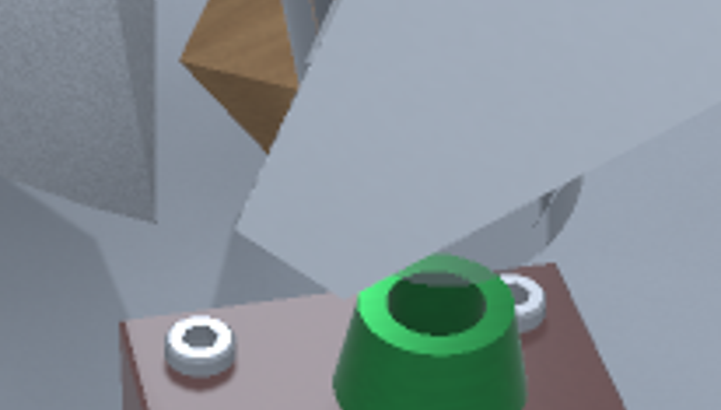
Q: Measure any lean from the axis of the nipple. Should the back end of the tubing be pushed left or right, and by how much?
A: Right, 3.7°

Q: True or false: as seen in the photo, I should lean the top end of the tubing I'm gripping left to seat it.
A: False

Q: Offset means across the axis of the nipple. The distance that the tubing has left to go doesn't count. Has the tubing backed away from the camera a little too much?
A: Yes

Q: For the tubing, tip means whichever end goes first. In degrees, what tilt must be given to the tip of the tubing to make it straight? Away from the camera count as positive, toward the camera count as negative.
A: -28.8°

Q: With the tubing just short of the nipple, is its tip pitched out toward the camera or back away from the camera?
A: Back away from the camera

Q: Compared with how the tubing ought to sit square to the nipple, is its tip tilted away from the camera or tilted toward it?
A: Away from the camera
